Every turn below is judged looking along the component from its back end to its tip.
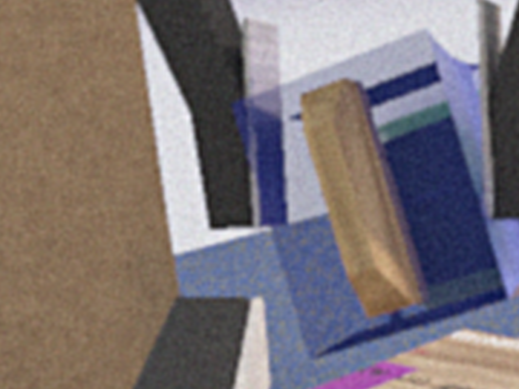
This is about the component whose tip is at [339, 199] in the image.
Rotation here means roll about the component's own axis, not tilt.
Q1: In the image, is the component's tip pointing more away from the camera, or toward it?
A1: toward
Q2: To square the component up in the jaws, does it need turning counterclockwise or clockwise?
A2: counterclockwise
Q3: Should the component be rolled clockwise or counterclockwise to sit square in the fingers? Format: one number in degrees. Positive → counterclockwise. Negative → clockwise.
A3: 16
